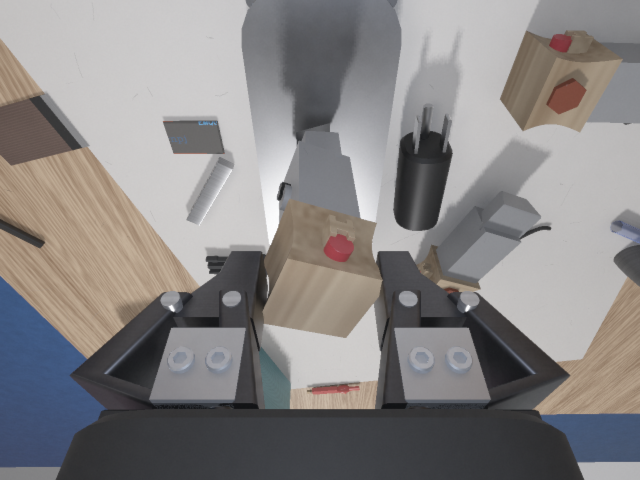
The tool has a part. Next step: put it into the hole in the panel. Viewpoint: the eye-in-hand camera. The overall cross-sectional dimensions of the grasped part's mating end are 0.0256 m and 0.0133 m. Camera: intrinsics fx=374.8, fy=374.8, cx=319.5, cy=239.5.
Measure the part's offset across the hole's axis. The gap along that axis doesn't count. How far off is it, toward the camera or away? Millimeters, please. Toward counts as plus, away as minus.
+3.8 mm
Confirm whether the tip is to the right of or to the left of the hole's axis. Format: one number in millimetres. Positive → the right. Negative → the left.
-0.1
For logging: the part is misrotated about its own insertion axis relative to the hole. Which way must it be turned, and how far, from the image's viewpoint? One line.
counterclockwise 21 degrees
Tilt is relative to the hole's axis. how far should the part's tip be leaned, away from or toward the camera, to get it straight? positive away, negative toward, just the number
-2°
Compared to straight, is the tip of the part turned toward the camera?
No
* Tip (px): (312, 151)
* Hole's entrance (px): (313, 151)
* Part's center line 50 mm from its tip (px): (316, 228)
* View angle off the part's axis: 31°
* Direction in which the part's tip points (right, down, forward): [-0.04, -0.70, 0.72]
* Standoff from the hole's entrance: 6.6 mm
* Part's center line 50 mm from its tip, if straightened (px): (311, 232)
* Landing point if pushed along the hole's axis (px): (313, 143)
